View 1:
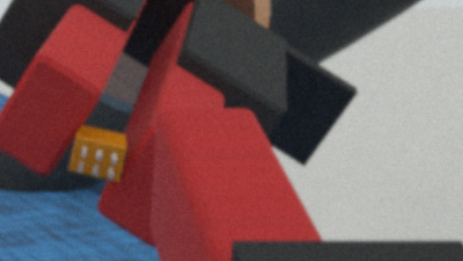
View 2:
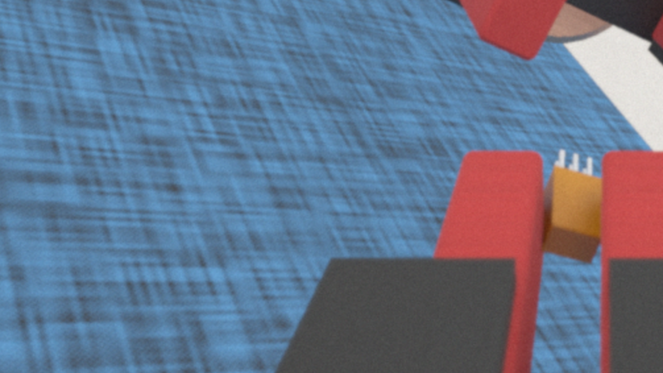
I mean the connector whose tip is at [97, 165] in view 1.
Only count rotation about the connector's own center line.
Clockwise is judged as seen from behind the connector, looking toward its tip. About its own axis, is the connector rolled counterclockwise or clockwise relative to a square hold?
Clockwise
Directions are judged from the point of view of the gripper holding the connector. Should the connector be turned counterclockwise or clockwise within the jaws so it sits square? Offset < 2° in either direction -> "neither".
Counterclockwise
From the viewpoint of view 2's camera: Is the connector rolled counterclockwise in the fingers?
No
